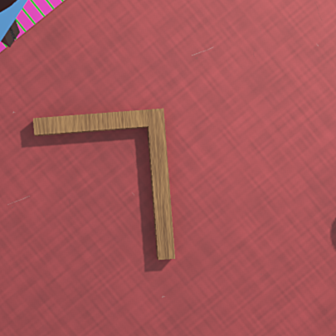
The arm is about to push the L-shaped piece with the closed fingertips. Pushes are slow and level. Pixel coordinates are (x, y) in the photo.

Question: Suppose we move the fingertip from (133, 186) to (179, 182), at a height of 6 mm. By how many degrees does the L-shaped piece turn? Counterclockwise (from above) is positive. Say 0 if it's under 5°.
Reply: 15
